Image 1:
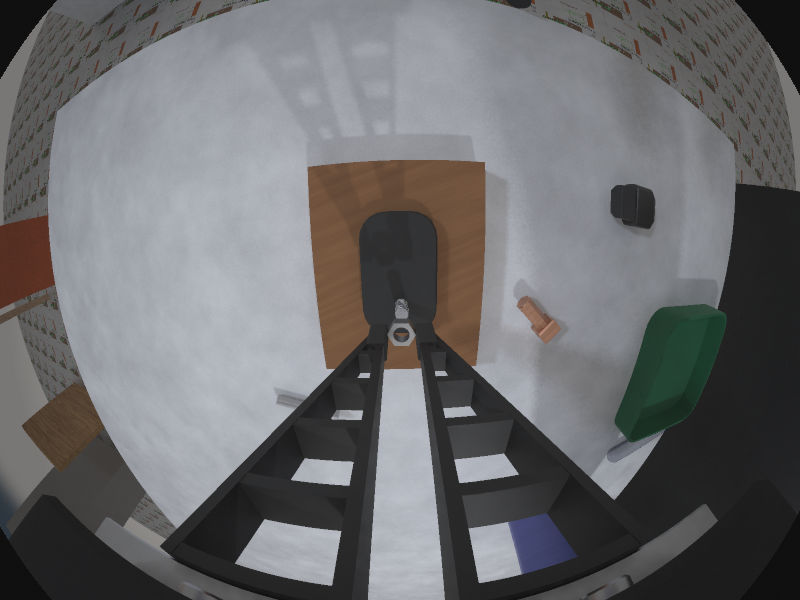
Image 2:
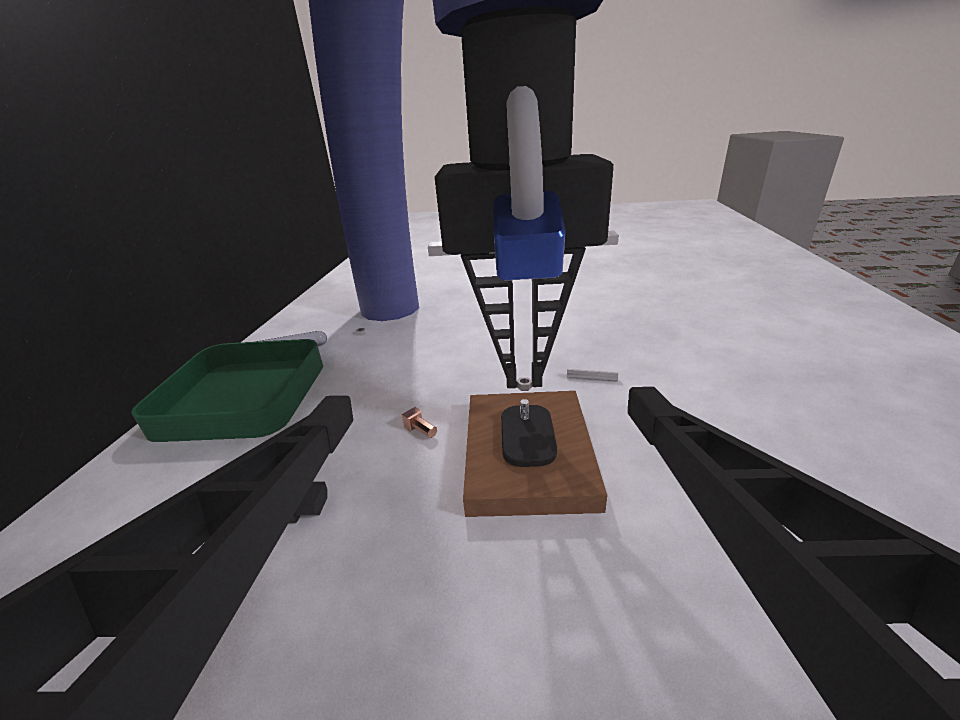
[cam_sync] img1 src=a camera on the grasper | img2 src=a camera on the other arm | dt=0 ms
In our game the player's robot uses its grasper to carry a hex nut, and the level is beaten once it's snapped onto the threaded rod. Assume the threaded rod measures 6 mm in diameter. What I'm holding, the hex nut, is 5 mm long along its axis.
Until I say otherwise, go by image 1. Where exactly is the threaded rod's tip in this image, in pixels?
[401, 314]

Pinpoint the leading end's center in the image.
[402, 329]

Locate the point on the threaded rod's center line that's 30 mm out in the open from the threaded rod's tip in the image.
[402, 346]

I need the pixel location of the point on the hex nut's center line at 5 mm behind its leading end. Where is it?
[401, 334]

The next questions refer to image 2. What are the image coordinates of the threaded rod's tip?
[524, 401]

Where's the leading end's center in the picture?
[524, 387]

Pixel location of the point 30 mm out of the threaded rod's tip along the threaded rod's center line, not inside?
[523, 364]

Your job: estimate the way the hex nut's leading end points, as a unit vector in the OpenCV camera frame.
[0.01, 0.88, 0.48]

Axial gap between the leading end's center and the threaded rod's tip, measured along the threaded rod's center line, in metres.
0.0105 m

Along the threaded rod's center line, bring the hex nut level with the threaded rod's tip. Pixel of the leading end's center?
[524, 399]

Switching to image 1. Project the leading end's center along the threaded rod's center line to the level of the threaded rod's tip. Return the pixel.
[401, 319]

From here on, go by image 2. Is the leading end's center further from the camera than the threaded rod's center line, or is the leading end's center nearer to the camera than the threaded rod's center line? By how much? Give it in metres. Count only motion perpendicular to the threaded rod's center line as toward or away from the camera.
0.0023 m further

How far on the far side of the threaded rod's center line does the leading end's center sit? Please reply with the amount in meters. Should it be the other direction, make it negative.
0.0023

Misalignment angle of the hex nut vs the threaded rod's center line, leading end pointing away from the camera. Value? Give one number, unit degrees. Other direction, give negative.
-2
